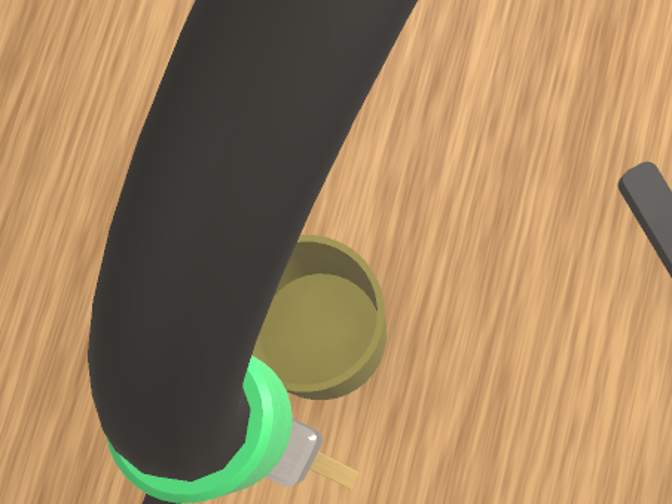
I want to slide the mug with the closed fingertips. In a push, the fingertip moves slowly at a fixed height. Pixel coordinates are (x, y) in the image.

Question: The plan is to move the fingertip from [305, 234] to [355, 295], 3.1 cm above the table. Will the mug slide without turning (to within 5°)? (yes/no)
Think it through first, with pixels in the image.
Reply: In the image, it goes mostly down.
The center of mass is at [307, 317].
The push's line passes right of the center of mass.
Pushing down, right of the center of mass, turns it clockwise.
Answer: no
